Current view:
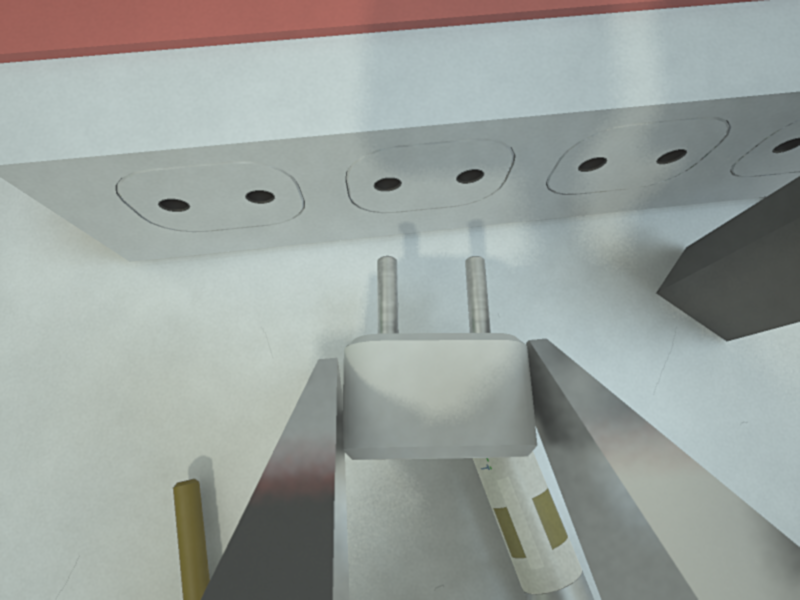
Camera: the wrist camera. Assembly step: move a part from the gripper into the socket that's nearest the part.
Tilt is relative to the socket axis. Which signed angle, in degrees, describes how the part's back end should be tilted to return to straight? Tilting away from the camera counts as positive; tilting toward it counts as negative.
+4°

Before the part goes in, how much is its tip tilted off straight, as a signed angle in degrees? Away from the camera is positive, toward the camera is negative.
+4°

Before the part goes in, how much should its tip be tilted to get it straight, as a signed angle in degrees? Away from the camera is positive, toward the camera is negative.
-4°

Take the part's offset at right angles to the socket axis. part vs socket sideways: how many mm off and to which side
2.1 mm, left

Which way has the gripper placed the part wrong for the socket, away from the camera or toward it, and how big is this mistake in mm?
Toward the camera, 1.0 mm.

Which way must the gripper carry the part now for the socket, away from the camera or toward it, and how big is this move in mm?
Away from the camera, 1.0 mm.

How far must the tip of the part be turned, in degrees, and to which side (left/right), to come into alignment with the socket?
5 degrees, left

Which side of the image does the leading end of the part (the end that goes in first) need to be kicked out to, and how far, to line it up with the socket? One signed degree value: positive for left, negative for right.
5°

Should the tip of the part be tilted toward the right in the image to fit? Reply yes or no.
no

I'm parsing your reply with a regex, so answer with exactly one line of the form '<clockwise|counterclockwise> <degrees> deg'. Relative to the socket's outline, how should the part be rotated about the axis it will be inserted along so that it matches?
counterclockwise 2 deg

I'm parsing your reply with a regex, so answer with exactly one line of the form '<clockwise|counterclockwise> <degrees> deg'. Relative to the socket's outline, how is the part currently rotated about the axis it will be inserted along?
clockwise 2 deg
